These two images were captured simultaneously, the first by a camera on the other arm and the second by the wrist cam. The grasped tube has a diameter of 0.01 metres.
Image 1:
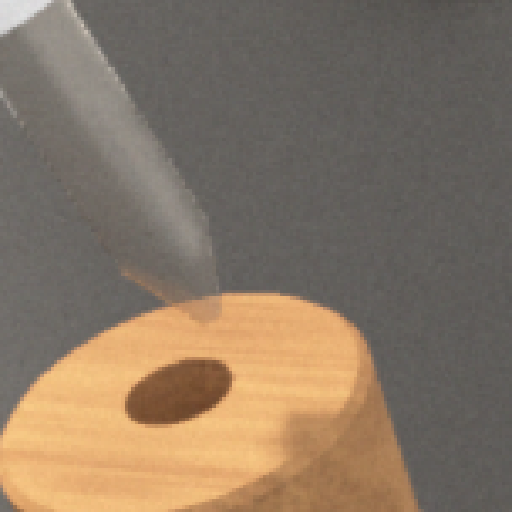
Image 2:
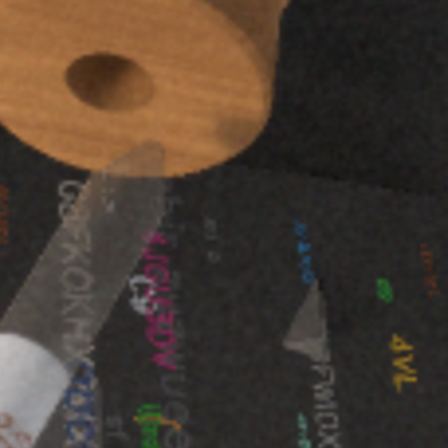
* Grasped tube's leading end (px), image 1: [211, 317]
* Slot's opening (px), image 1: [178, 391]
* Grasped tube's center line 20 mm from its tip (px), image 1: [99, 147]
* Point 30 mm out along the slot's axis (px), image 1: [75, 137]
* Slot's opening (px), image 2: [110, 83]
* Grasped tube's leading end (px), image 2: [155, 147]
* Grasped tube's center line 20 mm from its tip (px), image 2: [84, 268]
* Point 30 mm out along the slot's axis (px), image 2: [68, 280]
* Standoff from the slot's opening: 9 mm
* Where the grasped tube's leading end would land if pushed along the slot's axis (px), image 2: [165, 90]
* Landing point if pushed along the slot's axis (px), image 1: [239, 391]
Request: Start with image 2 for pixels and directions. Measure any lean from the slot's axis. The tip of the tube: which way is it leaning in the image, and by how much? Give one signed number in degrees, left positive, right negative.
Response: -16.3°
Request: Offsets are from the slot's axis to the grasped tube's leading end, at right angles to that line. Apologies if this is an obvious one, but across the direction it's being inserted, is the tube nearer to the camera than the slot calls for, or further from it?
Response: nearer
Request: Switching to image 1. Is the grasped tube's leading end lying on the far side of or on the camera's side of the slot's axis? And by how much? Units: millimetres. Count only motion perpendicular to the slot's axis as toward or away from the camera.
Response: 4 mm to the camera's side
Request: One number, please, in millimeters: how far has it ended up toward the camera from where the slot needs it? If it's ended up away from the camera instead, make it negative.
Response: +4 mm
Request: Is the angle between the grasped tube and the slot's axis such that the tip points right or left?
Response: Right
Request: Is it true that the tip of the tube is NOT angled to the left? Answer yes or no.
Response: yes
